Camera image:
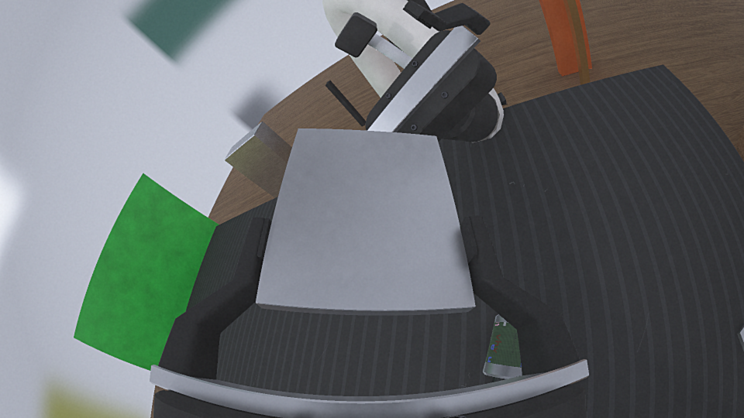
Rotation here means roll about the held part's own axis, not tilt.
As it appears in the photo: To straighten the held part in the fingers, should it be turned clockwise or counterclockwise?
counterclockwise
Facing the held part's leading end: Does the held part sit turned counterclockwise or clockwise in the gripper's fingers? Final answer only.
counterclockwise
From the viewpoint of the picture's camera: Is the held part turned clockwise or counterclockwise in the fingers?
clockwise
